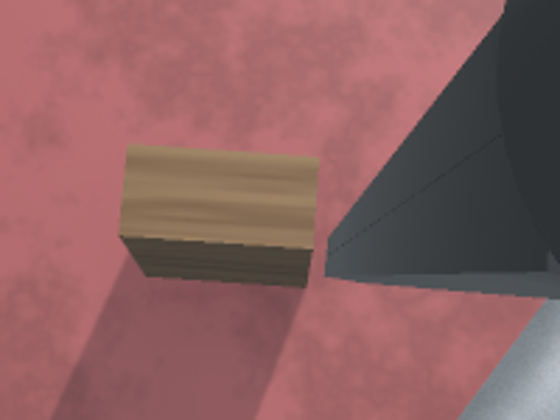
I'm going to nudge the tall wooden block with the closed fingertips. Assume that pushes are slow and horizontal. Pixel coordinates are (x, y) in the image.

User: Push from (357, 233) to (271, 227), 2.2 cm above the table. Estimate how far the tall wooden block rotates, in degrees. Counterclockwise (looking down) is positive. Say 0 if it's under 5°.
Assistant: 0
